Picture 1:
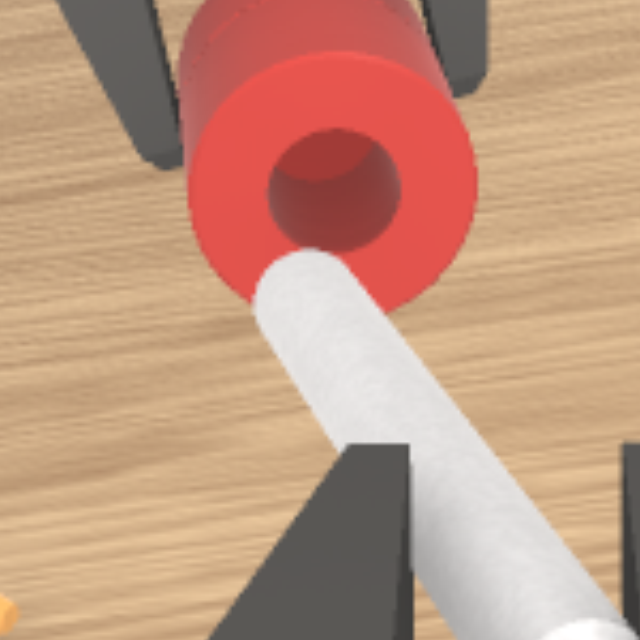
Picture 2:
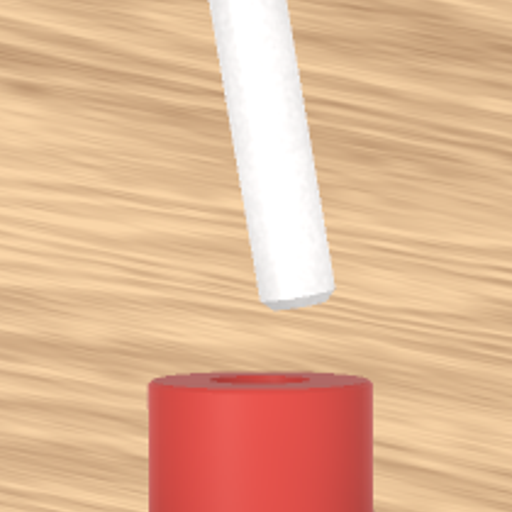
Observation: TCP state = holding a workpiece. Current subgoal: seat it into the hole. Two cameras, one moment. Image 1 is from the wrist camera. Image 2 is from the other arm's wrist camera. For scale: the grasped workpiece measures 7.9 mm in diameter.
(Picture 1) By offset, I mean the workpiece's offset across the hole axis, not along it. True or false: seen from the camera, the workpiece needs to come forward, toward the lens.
True
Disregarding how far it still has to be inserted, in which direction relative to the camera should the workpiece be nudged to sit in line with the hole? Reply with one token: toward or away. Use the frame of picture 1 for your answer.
toward
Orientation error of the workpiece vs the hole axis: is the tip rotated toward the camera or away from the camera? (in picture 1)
away
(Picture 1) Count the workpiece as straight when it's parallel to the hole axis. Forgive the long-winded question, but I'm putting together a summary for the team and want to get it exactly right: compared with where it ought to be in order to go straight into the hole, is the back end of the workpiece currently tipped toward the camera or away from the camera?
Toward
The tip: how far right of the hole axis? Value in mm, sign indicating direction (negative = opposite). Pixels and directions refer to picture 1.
-4
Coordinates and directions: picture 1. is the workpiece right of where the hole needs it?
no
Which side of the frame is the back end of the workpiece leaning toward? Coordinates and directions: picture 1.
Right
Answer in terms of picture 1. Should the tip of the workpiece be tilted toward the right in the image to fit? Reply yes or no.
yes
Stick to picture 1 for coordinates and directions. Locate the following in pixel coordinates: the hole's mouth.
(334,192)
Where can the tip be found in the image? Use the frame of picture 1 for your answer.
(302,296)
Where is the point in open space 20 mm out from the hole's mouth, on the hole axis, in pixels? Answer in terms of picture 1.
(359,293)
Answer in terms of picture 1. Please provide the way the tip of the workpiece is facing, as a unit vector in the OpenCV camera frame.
[-0.28, -0.19, 0.94]
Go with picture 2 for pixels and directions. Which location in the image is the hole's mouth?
(259,379)
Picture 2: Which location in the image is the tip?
(299,305)
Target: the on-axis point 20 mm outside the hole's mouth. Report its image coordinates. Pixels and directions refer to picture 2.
(258,181)
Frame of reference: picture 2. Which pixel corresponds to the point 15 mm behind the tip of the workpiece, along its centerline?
(275,163)
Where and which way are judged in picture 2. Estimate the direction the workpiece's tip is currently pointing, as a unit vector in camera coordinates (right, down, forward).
[0.17, 0.99, 0.02]
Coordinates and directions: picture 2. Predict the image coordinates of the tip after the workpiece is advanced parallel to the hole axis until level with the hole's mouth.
(300,375)
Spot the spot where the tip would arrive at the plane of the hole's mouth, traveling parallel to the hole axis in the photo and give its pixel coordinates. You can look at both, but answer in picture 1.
(295,259)
